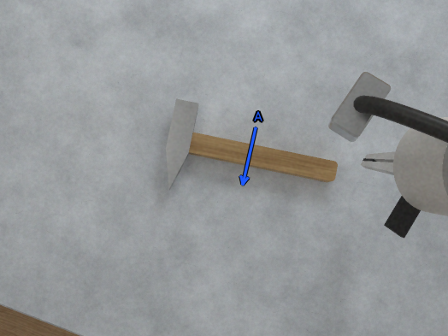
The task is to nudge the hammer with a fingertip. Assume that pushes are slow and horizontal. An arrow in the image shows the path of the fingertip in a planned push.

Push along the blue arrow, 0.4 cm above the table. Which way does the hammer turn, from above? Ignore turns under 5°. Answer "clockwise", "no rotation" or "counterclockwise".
clockwise
